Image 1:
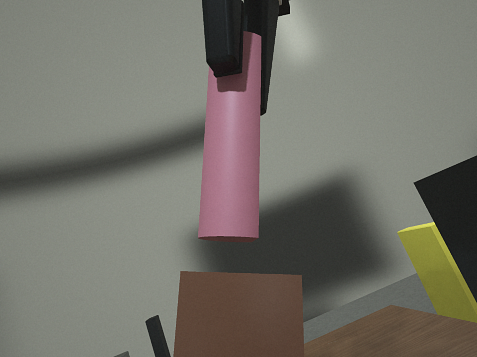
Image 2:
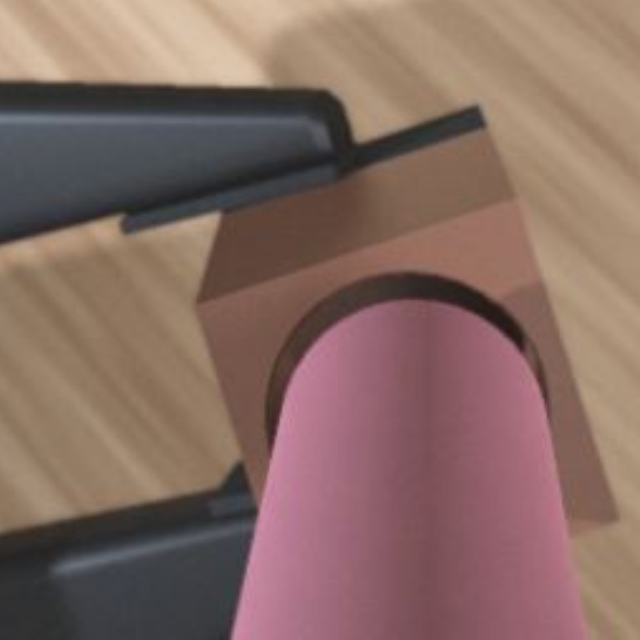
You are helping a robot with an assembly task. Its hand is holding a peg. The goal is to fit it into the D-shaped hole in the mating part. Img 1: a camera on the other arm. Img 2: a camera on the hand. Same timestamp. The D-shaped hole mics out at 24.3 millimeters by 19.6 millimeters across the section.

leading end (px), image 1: (234, 239)
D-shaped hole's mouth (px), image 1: (240, 274)
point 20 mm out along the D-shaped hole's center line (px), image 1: (242, 206)
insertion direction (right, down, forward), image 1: [-0.03, 0.95, -0.31]
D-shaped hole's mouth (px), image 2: (408, 414)
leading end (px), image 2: (413, 434)
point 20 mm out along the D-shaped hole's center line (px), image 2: (418, 518)
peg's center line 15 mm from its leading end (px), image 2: (412, 521)
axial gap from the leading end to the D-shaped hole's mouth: 10 mm
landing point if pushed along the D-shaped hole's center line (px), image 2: (409, 387)
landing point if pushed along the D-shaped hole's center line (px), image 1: (233, 274)
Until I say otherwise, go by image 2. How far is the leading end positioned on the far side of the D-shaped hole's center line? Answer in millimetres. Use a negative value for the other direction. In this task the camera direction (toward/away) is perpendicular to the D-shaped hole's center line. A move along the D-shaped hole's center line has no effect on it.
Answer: -2
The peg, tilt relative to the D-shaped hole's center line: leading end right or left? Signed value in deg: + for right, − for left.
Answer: 3
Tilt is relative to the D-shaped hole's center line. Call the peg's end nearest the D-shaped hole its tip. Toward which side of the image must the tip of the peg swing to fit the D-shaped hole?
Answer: Left
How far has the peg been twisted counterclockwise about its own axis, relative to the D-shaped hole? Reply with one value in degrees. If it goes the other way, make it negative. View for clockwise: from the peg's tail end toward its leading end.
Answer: 4
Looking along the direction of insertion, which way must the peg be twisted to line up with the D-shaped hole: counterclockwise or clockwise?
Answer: clockwise
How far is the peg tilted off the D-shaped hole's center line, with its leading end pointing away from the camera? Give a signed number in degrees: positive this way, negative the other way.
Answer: -1
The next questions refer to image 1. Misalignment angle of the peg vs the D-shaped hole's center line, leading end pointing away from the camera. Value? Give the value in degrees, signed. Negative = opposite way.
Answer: 3
